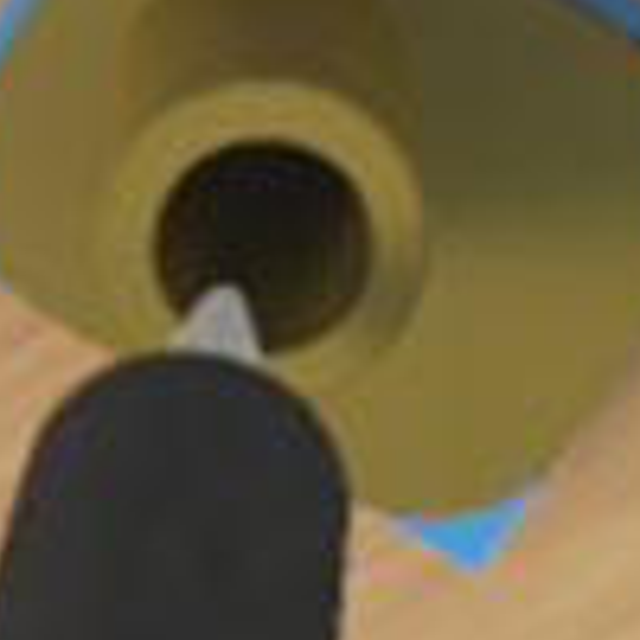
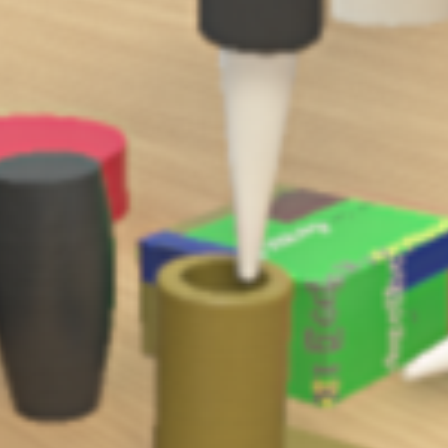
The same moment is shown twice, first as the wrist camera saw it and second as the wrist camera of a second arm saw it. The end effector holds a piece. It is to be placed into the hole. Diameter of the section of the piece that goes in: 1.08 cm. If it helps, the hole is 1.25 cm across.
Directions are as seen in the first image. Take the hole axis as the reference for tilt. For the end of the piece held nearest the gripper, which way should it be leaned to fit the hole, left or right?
right
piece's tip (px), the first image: (224, 305)
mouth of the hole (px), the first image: (262, 248)
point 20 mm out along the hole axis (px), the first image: (263, 357)
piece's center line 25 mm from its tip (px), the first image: (196, 449)
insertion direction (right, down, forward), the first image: [0.05, -0.46, 0.88]
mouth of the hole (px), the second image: (225, 276)
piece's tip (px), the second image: (248, 275)
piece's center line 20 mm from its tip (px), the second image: (254, 136)
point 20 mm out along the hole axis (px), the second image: (231, 136)
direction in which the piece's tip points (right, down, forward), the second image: [-0.03, 0.91, 0.40]
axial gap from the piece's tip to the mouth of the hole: 1 mm
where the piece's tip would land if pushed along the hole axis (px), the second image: (247, 282)
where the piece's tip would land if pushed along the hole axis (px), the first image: (224, 300)
